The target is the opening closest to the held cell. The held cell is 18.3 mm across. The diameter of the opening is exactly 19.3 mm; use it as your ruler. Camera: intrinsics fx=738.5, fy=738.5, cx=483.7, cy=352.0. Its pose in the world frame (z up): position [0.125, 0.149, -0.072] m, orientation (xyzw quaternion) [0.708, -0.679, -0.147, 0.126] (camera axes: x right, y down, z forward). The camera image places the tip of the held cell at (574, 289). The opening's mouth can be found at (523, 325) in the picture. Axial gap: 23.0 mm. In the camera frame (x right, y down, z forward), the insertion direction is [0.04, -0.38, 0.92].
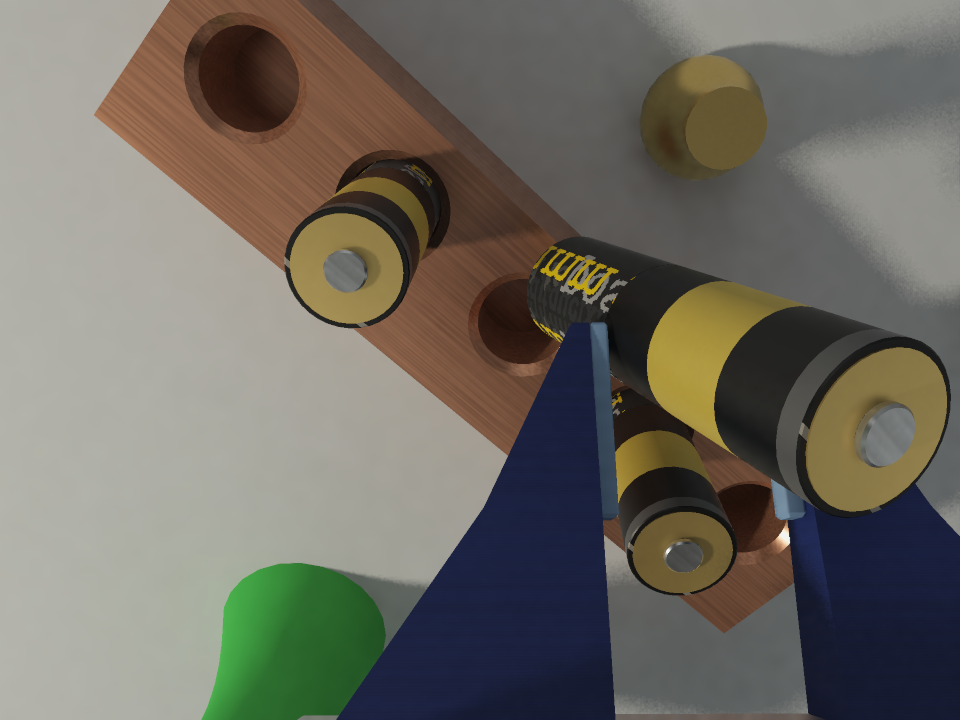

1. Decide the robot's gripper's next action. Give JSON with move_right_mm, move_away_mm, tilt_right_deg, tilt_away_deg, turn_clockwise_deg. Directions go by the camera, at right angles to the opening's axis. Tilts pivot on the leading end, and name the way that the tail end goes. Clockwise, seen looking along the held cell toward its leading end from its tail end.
{"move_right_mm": -10.5, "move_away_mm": 13.9, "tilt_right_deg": -22, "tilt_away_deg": 1, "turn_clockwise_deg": 0}
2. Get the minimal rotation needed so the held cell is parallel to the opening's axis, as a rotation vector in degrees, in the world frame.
[-21, -5, 0]
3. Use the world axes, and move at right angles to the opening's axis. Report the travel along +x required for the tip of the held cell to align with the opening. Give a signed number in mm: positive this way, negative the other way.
-15.6
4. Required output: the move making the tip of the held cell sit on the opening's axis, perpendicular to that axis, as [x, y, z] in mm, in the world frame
[-15.6, 7.8, 0.0]
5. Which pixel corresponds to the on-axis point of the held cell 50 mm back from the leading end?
(770, 380)
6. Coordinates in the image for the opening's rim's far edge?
(529, 367)
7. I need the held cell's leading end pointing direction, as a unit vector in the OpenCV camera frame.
[-0.33, -0.28, 0.90]
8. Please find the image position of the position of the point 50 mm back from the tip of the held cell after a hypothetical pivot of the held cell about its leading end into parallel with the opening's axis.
(609, 424)
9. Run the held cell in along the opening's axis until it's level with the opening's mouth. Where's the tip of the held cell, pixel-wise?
(566, 254)
